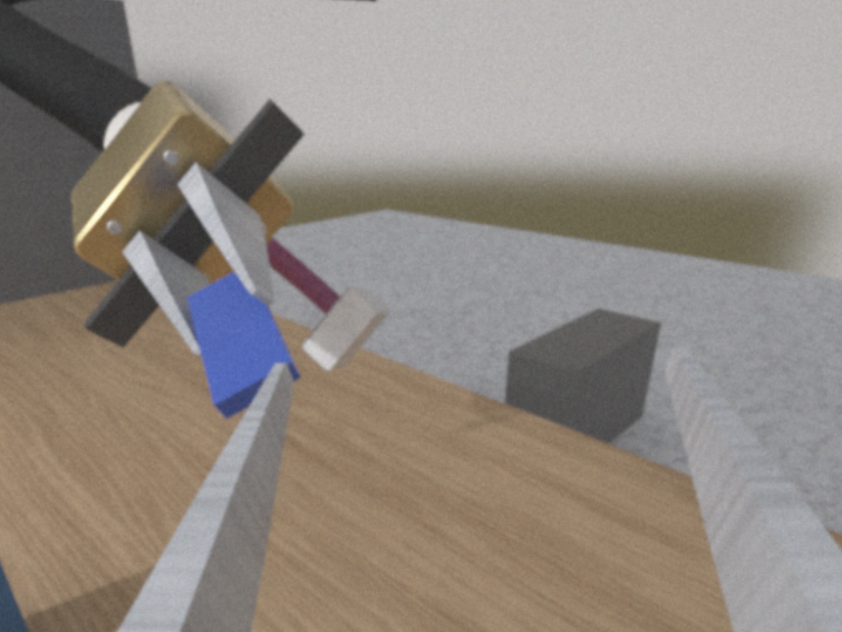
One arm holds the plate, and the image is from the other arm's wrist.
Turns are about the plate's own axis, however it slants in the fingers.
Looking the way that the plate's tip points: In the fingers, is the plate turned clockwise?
no
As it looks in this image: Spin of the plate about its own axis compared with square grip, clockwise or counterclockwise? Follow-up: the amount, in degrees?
21° clockwise
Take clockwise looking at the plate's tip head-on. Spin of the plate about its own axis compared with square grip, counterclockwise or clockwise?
clockwise
